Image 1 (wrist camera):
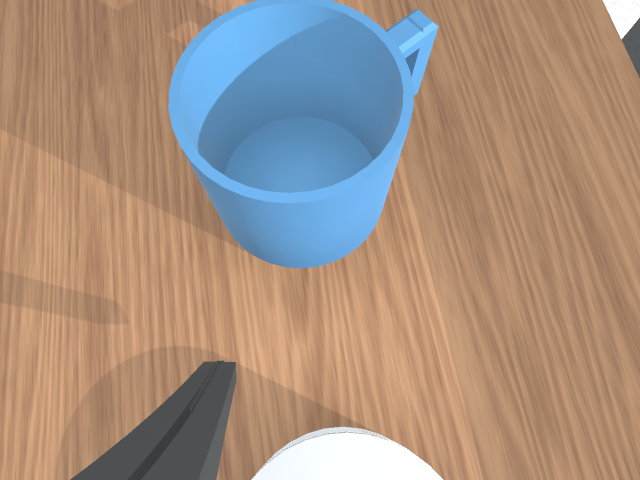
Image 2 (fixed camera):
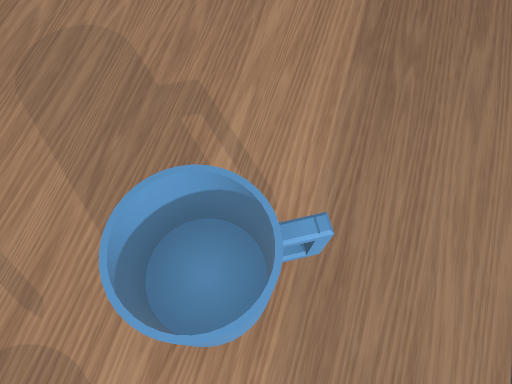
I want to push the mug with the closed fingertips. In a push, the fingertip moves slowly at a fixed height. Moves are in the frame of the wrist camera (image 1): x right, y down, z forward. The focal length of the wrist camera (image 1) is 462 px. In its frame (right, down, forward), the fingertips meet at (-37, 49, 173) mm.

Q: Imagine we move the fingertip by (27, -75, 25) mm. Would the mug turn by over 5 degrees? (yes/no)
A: no

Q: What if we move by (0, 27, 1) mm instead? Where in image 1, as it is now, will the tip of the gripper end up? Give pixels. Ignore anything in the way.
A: (222, 440)

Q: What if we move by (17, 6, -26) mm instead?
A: (255, 410)
